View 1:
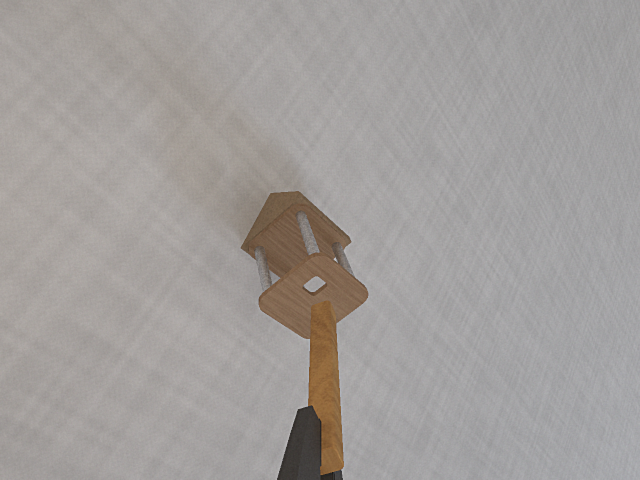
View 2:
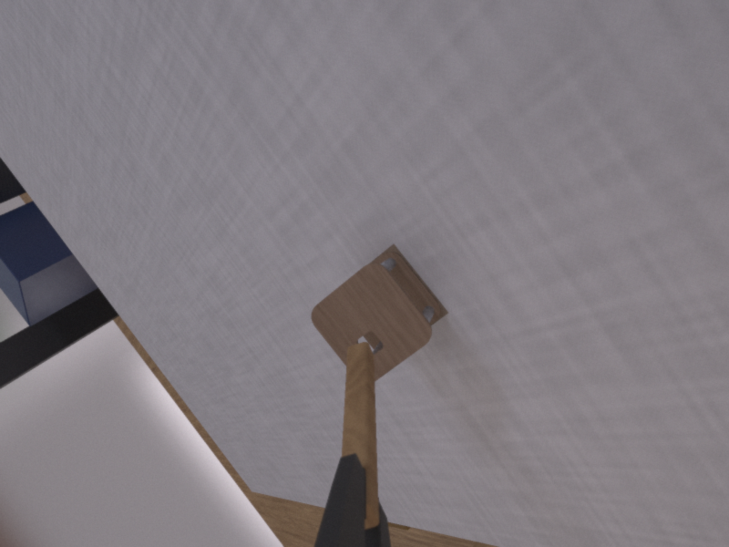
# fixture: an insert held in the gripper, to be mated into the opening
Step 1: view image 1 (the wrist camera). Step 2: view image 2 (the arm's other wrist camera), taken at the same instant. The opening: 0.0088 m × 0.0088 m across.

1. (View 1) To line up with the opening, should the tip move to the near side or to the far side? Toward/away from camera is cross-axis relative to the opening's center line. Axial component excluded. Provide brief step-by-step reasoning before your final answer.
View 1: tip at (323, 310), opening at (314, 286)
View 2: tip at (360, 352), opening at (369, 344)
Let g be the gap along the axis, d the offset away from view 1's camera, and s the offset to the right in view 1
s ≈ 0.2 mm
In view 1 it looks 10.5 mm out along the axis: 0.69 g + 0.72 d = 10.5
In view 2 it looks 4.6 mm out along the axis: 0.35 g - 0.62 d + 0.7 s = 4.6
Solving: g = 14.3 mm, d = 0.9 mm
Answer: near side
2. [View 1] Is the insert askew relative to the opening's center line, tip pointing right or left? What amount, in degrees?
right, 9°
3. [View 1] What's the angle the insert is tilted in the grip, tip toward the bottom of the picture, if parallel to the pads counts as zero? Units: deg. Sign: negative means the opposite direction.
0
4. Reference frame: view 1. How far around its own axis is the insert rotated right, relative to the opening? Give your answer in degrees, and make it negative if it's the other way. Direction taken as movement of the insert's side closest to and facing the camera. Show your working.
Across its tip, its midline runs from (313, 314) to (333, 307)
Matched to the opening, that would run from (315, 316) to (331, 304)
So it's rolled about 21° right
Answer: +21
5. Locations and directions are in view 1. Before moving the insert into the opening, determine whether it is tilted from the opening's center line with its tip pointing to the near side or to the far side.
far side
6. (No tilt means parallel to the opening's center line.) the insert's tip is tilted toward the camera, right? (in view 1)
no
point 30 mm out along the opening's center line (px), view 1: (331, 338)
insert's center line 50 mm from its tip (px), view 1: (324, 393)
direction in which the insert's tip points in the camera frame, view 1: [0.00, -0.39, 0.92]
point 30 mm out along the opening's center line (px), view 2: (351, 368)
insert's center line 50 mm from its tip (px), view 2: (359, 443)
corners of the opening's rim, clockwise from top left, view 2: (354, 342), (371, 329), (385, 346), (368, 359)
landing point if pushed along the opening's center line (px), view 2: (368, 342)
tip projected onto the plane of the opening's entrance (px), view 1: (315, 287)
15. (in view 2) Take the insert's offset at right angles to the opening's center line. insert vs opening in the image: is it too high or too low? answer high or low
high
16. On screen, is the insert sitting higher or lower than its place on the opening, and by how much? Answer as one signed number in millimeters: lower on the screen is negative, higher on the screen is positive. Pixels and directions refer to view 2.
+0.8 mm
